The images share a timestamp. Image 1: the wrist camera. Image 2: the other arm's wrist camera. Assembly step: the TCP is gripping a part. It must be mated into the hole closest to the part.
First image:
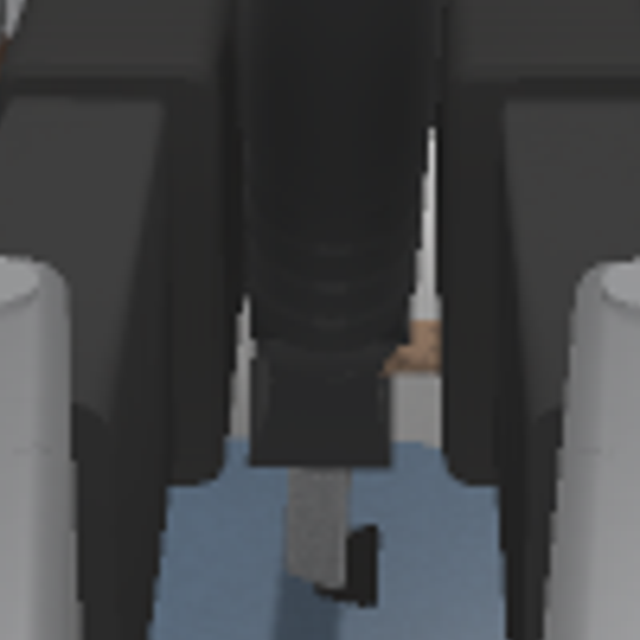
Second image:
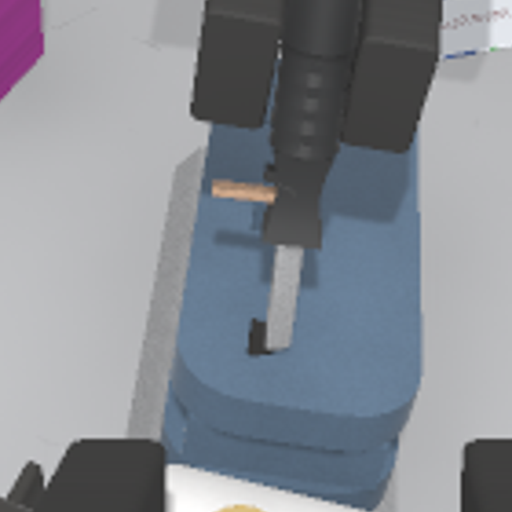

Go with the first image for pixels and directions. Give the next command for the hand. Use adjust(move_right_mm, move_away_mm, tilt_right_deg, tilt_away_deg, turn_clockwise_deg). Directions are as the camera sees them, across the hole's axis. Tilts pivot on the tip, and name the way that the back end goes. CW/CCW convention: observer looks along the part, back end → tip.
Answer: adjust(2.0, -1.0, -2, 17, 0)
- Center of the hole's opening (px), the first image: [346, 566]
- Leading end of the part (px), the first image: [314, 540]
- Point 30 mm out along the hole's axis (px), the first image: [339, 189]
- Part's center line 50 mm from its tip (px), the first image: [340, 43]
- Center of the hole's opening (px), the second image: [262, 338]
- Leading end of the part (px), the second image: [277, 338]
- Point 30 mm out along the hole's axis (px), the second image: [296, 181]
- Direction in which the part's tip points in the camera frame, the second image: [-0.14, 0.92, 0.37]
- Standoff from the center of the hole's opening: 1.4 mm
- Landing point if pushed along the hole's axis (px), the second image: [275, 345]
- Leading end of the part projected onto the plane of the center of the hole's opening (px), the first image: [315, 556]
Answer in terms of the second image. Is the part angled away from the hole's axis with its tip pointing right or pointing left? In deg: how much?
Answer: Right, 4°
